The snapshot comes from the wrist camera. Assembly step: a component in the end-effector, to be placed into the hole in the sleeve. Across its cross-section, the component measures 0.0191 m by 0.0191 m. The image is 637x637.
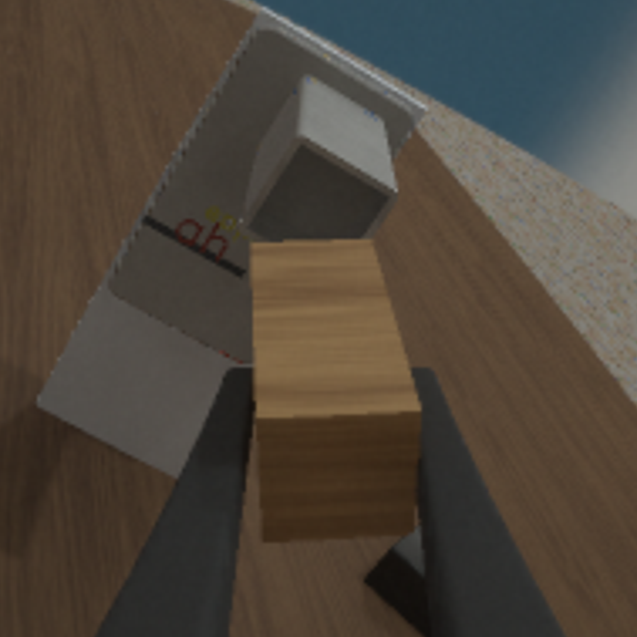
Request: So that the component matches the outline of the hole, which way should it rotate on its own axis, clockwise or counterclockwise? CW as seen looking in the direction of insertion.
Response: clockwise

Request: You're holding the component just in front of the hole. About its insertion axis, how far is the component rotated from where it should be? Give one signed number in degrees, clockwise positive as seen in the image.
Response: -32.0°

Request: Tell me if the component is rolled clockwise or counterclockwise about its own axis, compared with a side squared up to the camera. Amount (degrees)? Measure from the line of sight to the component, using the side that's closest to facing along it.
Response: clockwise, 6.9°

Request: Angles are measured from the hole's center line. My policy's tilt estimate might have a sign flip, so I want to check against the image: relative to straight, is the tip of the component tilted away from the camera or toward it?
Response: The tip is tilted toward the camera.

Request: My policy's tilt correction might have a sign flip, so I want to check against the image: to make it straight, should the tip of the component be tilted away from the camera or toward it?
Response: The tip should be tilted away from the camera.

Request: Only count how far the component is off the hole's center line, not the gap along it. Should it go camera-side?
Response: Yes.

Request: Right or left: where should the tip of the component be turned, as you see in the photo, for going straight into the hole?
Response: right

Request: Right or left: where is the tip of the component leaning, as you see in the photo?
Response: left

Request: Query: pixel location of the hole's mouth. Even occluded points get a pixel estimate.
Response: (318,212)

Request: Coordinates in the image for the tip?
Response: (311,294)

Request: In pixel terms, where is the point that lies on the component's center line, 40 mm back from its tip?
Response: (332,439)

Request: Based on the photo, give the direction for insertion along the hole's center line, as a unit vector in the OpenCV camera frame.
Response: [0.00, -0.41, 0.91]

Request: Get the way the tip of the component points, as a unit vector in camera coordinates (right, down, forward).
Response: [-0.08, -0.45, 0.89]

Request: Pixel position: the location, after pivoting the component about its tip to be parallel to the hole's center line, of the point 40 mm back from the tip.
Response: (306,428)

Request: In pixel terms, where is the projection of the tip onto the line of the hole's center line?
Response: (315,288)

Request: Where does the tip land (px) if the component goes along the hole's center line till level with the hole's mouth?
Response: (314,218)
